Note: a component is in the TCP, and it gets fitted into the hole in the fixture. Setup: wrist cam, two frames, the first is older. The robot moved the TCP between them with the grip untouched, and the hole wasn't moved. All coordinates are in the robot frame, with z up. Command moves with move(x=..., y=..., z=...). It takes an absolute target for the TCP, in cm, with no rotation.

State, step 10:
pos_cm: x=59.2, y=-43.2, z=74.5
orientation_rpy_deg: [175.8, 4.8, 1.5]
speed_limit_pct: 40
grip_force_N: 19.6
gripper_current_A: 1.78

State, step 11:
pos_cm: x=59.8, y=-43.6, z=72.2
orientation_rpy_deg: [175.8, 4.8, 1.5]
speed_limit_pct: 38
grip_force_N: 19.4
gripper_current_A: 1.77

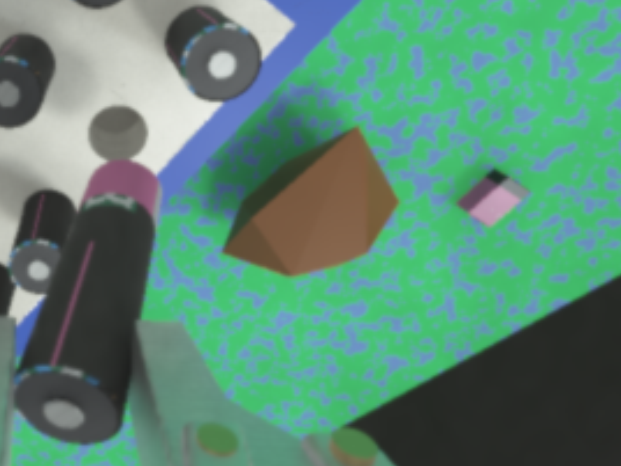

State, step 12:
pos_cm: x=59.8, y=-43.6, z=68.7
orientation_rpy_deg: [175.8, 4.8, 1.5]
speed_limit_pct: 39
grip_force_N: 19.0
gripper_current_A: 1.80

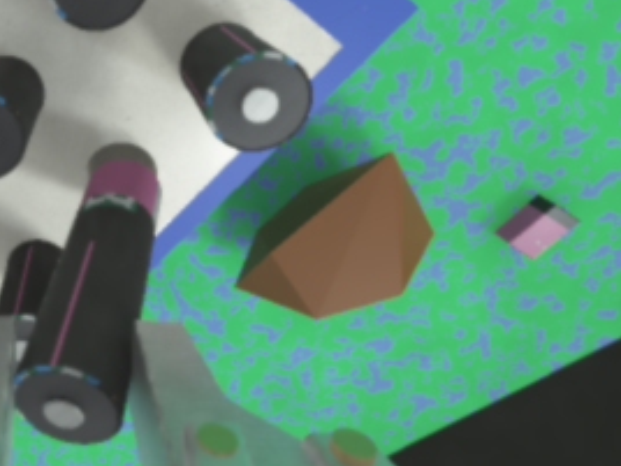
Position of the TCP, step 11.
x=59.8, y=-43.6, z=72.2
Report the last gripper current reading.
1.80 A
